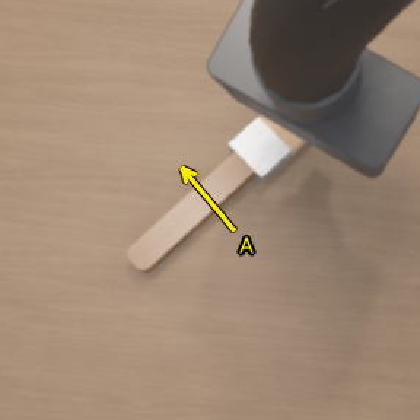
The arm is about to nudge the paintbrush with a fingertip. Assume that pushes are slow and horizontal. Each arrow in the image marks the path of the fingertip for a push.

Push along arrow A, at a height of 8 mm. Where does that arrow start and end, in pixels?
From (233, 229) to (183, 168)

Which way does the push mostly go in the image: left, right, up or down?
up

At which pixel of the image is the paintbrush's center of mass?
(241, 167)

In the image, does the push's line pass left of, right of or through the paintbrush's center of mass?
Left of it

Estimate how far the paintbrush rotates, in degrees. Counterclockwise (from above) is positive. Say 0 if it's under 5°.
-30
